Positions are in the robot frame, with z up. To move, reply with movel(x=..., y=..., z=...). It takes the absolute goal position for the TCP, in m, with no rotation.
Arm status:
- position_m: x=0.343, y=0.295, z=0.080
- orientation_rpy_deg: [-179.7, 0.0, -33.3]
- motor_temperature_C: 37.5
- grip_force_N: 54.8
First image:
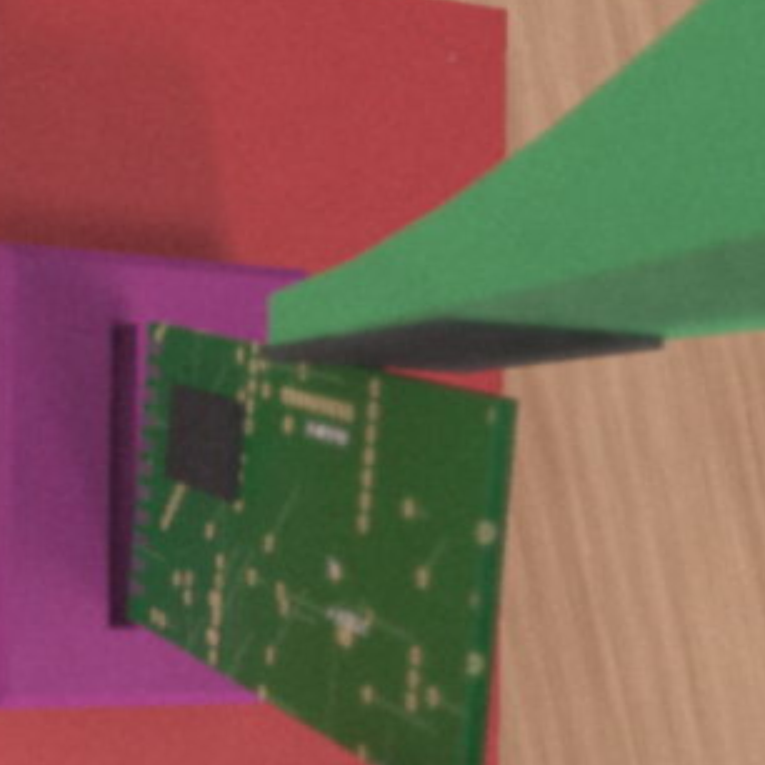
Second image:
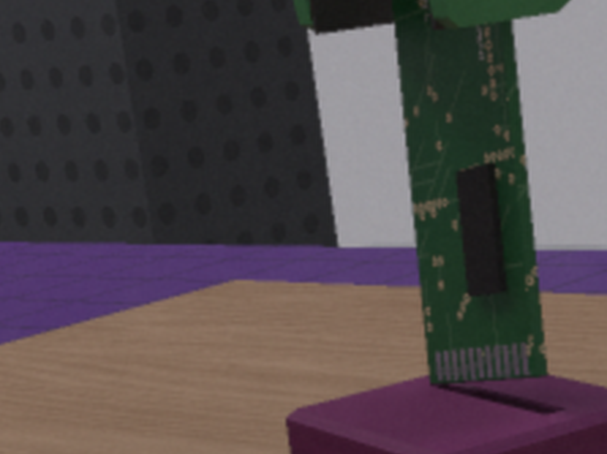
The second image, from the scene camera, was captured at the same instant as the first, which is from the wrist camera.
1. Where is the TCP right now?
x=0.343, y=0.295, z=0.080
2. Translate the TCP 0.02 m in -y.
movel(x=0.343, y=0.275, z=0.080)
